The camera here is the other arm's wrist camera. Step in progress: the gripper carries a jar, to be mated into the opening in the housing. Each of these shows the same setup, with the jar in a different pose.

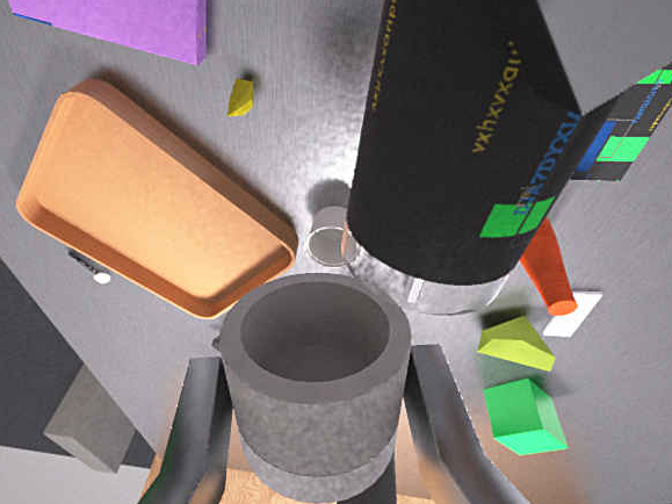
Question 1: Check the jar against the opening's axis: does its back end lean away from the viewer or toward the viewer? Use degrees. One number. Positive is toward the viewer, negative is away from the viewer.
9

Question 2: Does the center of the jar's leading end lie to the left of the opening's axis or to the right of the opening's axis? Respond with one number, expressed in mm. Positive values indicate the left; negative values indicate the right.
-23.2

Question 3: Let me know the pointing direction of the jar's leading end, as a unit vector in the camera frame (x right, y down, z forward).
[-0.07, 0.74, 0.67]

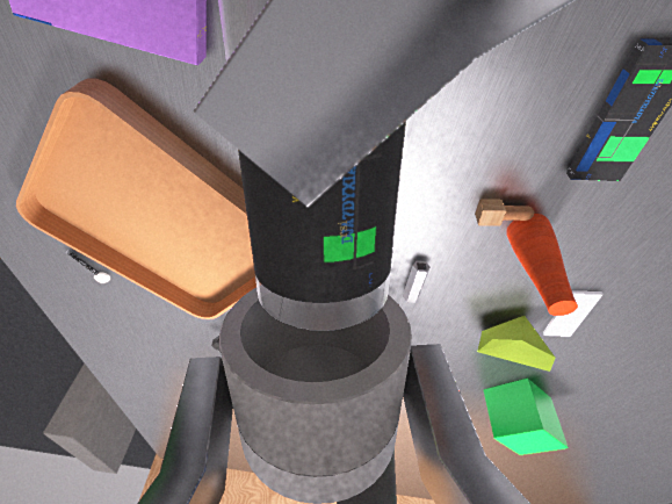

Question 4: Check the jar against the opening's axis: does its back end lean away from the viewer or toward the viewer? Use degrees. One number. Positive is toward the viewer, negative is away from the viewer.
0

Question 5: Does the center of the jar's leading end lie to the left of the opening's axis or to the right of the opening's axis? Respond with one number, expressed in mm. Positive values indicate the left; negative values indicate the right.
-2.3

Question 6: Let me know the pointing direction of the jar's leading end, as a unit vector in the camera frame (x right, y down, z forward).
[0.04, 0.84, 0.54]

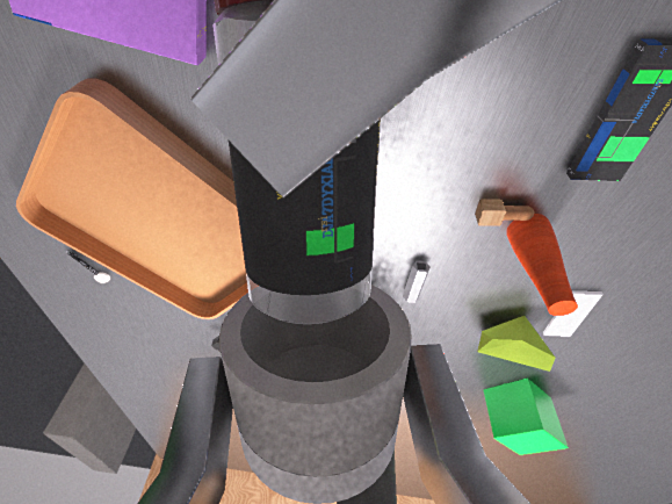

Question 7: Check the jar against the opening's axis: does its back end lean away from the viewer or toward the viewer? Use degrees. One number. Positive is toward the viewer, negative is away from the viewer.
-4

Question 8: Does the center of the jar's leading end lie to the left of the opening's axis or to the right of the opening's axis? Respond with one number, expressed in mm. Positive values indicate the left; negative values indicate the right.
1.0

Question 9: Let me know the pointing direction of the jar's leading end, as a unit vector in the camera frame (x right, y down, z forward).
[0.04, 0.88, 0.47]

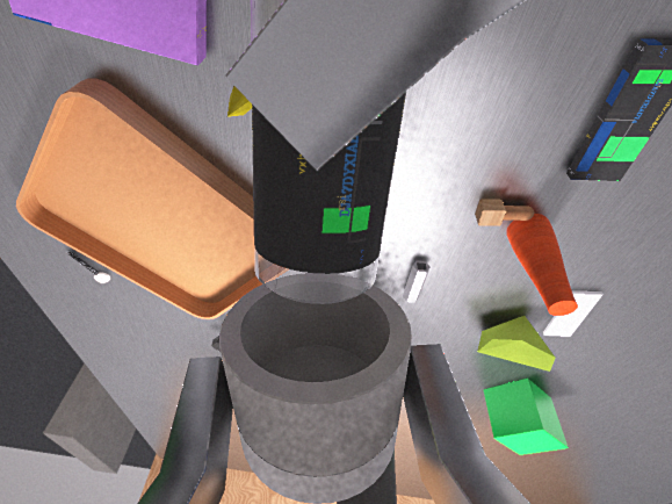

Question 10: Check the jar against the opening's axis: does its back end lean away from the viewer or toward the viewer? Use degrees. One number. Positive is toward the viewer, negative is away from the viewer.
-4

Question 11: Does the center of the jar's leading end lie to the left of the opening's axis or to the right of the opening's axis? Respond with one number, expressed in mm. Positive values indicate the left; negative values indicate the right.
-0.5

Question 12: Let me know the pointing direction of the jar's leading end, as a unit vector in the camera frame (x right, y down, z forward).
[-0.05, 0.88, 0.47]
